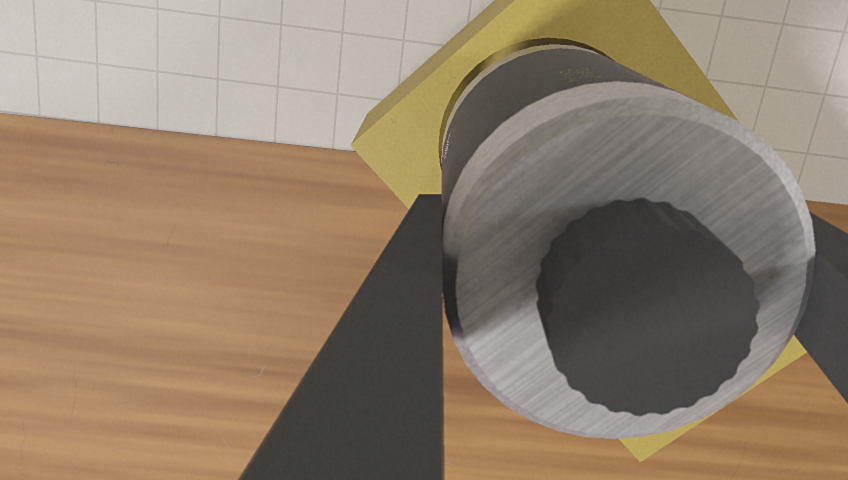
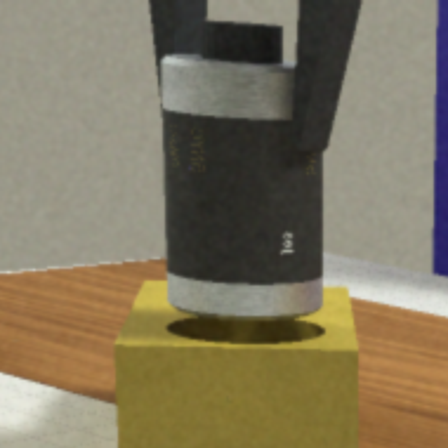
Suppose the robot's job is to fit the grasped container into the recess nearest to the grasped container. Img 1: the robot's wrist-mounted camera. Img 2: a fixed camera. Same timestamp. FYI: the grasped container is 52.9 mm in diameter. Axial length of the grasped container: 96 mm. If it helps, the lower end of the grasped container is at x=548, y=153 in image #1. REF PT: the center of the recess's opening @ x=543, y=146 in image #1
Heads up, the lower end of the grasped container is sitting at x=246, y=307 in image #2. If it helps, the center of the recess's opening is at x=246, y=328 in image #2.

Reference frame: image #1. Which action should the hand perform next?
It's lined up and straight, so slide it straight in.
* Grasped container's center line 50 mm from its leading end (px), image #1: x=585, y=214
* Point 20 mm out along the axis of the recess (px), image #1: x=555, y=165
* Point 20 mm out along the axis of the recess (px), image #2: x=245, y=272
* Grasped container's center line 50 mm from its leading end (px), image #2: x=244, y=163
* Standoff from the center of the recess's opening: 7.7 mm
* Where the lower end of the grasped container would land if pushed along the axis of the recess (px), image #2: x=246, y=328
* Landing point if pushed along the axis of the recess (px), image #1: x=543, y=146
